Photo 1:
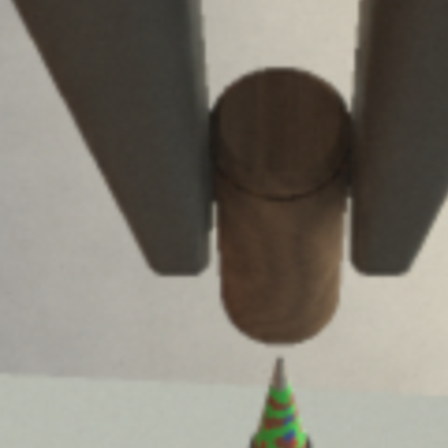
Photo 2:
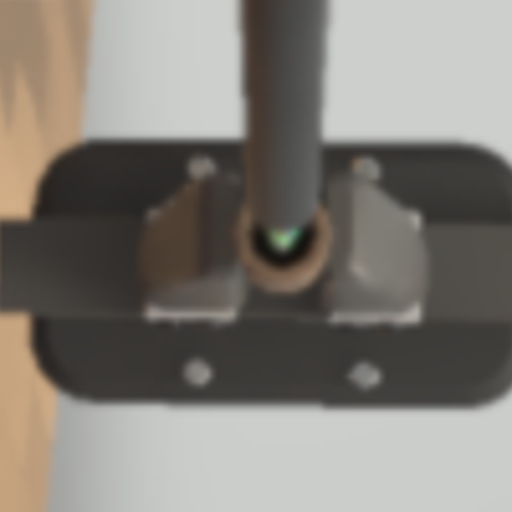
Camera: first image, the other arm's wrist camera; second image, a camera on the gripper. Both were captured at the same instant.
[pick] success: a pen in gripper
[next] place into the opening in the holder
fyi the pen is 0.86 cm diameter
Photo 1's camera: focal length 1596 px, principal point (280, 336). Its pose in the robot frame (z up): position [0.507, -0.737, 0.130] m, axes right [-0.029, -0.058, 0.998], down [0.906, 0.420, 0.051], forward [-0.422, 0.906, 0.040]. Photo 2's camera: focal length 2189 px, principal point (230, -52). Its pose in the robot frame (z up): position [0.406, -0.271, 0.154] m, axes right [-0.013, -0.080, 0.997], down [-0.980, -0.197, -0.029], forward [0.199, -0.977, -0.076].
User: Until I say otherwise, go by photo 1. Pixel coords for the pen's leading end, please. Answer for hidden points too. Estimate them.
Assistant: (280, 359)
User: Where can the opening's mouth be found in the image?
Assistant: (280, 293)
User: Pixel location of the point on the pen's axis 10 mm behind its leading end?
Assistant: (280, 404)
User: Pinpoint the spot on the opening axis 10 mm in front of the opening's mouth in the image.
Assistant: (280, 331)
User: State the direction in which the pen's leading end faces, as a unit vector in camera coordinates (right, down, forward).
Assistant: [0.00, -0.61, -0.80]
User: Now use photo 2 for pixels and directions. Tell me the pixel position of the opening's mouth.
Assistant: (281, 233)
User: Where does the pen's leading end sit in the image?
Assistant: (281, 245)
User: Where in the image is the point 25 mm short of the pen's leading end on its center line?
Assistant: (282, 186)
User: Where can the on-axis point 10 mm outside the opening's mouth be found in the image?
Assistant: (281, 227)
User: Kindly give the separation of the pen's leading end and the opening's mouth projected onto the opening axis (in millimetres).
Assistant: 25.9 mm
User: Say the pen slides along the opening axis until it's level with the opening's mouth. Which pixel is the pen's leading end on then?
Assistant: (281, 258)
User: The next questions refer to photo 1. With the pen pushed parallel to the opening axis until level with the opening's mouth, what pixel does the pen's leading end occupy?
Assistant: (280, 266)
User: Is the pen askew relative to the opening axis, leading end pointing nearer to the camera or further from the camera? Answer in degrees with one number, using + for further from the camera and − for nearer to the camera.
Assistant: 12
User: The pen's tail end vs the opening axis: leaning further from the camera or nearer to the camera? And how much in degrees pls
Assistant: Nearer, 12°
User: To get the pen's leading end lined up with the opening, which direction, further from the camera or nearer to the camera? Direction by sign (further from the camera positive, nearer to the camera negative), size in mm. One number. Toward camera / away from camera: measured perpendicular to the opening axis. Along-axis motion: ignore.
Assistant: -3.4
